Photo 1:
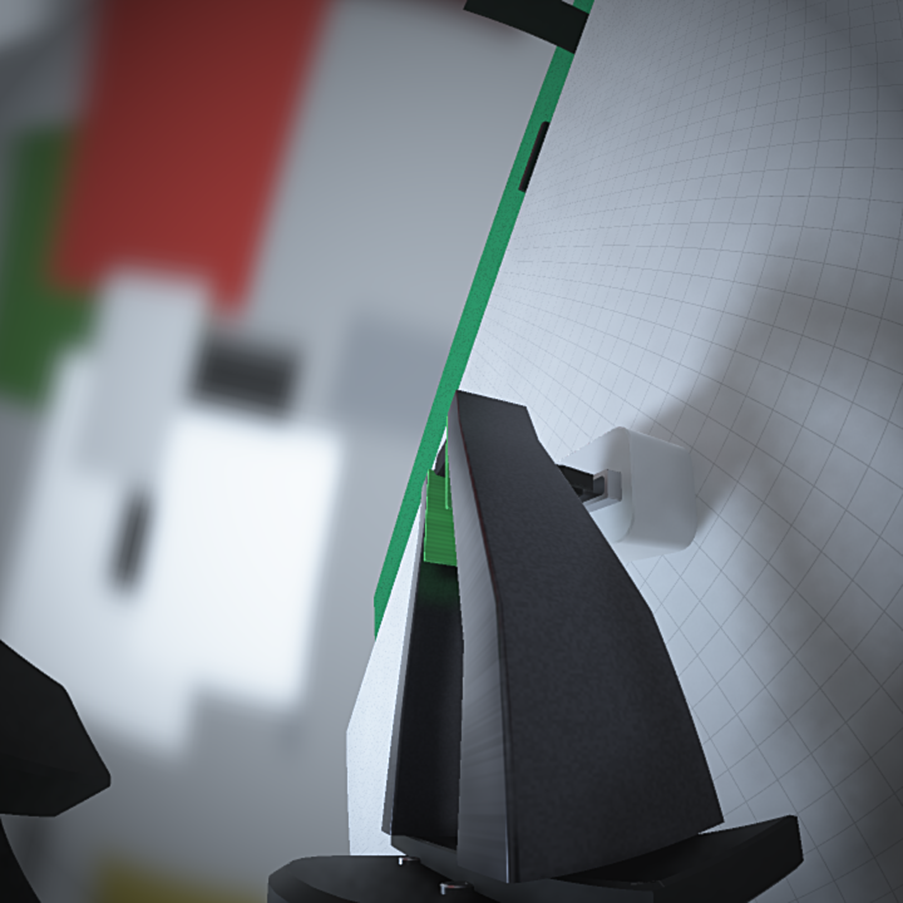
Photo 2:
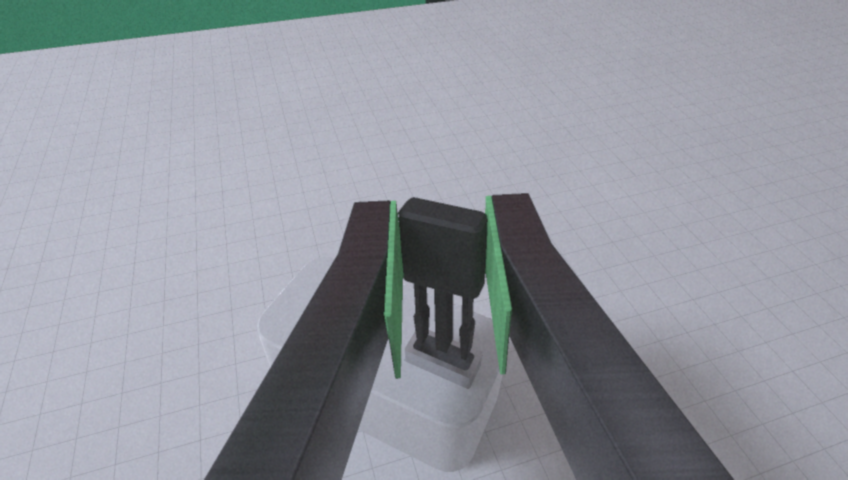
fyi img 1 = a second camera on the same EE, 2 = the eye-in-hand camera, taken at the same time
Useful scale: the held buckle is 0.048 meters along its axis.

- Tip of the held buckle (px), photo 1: (581, 489)
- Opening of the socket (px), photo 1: (587, 491)
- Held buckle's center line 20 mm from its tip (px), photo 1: (527, 475)
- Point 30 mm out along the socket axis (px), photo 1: (509, 474)
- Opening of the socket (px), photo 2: (443, 351)
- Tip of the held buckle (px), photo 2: (444, 345)
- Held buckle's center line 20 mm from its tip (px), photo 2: (443, 296)
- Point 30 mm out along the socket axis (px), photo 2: (448, 286)
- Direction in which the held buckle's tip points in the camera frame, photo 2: [0.04, 0.79, 0.61]
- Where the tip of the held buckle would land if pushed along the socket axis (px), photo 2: (444, 351)
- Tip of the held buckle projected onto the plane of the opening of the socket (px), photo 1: (588, 491)
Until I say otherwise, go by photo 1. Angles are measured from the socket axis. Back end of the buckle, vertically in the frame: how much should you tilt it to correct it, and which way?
2.5°, down
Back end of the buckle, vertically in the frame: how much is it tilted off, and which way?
2.5°, up
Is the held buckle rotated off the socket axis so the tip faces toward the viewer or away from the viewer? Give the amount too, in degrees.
6.7° toward
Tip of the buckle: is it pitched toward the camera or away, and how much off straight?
Toward, 6.7°
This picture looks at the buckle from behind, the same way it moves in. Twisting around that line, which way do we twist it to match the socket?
Clockwise.
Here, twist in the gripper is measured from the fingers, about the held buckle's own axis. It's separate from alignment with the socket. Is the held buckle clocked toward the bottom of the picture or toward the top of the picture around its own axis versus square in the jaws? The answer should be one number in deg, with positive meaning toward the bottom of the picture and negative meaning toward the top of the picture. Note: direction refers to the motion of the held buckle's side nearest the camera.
23.7
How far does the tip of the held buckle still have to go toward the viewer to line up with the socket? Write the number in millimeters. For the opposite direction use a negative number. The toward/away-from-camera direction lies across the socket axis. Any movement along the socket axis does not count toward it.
-0.1
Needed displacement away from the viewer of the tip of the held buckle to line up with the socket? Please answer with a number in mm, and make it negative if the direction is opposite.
0.1
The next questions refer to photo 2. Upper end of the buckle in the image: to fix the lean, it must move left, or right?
right
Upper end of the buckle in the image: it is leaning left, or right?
left
